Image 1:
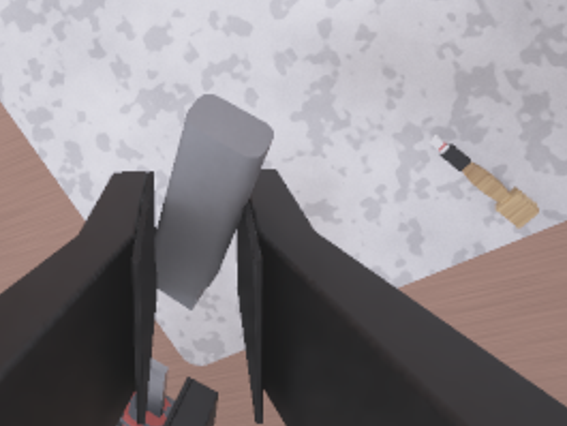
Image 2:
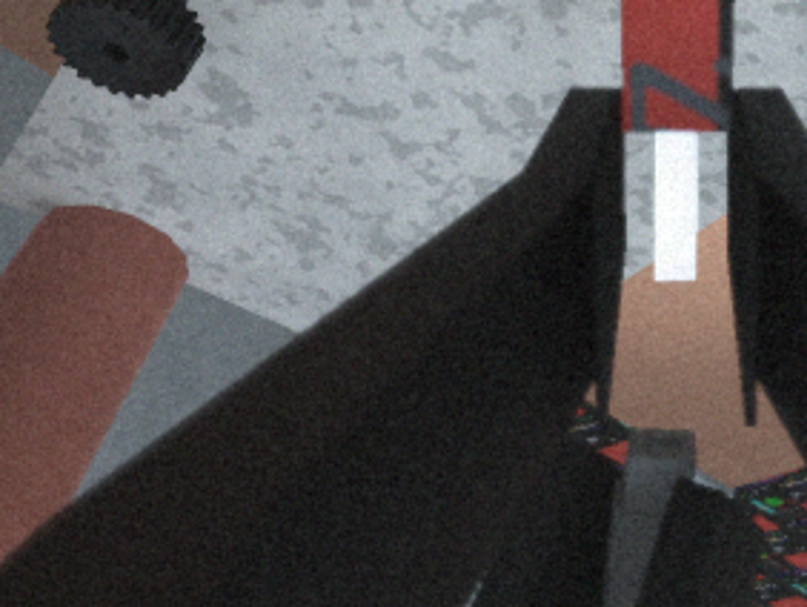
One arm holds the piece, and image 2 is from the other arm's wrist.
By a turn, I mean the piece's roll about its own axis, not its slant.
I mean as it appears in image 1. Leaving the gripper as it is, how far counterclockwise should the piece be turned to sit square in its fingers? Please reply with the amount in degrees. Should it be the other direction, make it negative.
+31
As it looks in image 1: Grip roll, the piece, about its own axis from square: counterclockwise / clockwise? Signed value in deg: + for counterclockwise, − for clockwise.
-31
